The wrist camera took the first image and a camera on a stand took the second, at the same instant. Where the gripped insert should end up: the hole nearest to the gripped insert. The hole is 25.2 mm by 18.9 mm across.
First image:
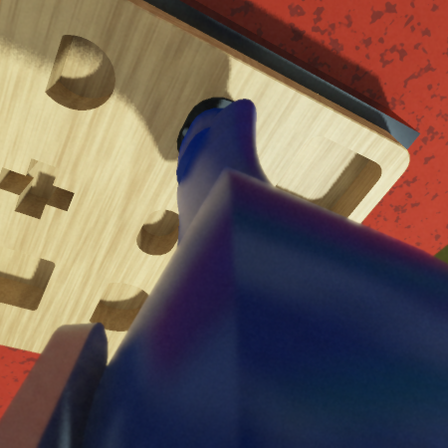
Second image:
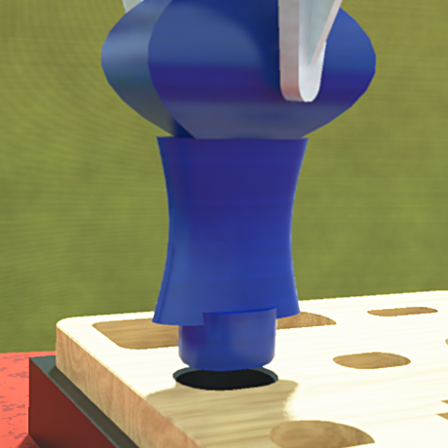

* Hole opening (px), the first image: (213, 136)
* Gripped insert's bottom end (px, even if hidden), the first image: (214, 143)
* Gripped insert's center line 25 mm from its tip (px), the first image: (215, 188)
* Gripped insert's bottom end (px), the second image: (226, 359)
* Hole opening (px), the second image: (225, 376)
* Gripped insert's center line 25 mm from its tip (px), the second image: (230, 260)
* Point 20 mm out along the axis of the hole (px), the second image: (229, 297)
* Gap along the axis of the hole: 4 mm
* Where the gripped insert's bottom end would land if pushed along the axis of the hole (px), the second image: (225, 375)
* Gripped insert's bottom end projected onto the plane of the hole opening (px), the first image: (213, 137)
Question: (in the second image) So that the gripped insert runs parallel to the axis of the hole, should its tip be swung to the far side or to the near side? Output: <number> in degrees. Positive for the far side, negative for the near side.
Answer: 0.1
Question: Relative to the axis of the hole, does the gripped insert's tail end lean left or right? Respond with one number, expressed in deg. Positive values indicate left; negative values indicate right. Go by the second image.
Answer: 0.4
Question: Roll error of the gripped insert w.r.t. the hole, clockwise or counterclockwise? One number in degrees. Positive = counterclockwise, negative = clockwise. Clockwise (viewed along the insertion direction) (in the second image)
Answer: -0.1
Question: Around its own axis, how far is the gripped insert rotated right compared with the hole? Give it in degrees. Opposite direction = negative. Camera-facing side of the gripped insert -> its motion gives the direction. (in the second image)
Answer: -0.1
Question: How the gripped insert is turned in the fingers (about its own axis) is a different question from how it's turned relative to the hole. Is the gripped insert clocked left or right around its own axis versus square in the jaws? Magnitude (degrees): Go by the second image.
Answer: Left, 30.3 degrees
